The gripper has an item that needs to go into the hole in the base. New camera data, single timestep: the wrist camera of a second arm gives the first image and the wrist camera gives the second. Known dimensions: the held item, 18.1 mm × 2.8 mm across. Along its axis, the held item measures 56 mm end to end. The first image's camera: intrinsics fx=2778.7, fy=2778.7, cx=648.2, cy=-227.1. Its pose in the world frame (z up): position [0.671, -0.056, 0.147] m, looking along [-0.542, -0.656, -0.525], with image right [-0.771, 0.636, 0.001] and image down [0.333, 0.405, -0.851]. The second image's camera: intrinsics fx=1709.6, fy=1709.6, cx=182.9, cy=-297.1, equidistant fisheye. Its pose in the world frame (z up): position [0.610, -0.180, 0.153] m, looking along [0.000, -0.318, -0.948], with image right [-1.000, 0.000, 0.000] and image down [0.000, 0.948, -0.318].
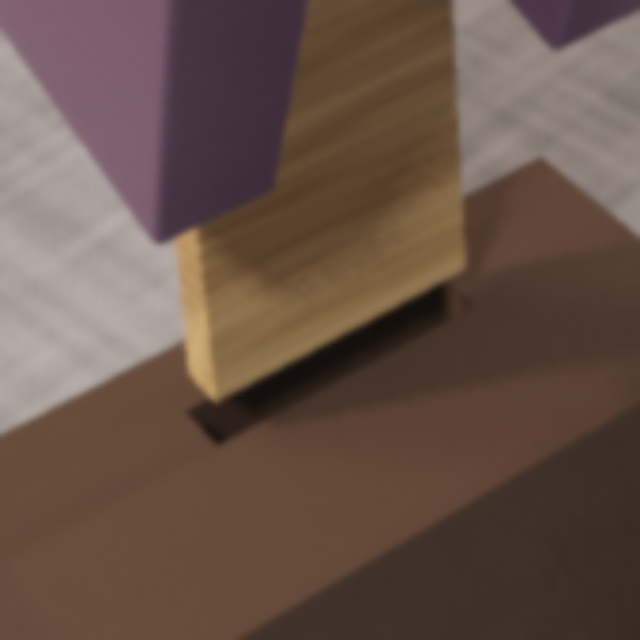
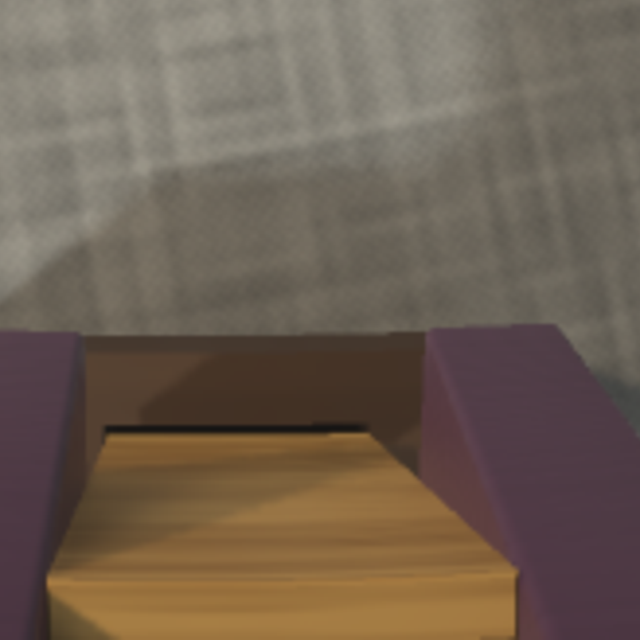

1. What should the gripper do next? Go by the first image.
It's lined up and straight, so guide it straight in.
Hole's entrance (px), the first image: (333,357)
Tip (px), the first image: (331,322)
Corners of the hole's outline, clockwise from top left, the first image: (184,411), (441,274), (476,305), (217,446)
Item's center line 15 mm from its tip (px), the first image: (315,128)
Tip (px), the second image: (238,455)
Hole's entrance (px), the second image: (237,450)
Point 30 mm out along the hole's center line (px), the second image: (254,511)
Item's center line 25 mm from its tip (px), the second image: (252,505)
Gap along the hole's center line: 3 mm
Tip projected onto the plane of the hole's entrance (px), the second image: (237,450)
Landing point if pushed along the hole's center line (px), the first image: (333,357)
